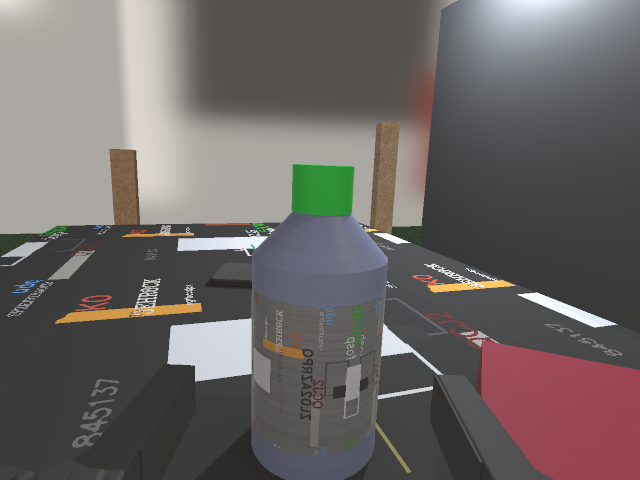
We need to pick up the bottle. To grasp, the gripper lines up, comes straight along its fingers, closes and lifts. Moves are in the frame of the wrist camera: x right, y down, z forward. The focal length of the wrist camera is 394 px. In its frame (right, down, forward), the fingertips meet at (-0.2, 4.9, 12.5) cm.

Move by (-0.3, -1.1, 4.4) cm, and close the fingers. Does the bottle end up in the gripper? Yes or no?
No

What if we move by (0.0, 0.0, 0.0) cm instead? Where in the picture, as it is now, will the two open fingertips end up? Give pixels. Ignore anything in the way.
(195, 388) and (431, 397)

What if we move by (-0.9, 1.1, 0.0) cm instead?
(167, 422) and (403, 431)
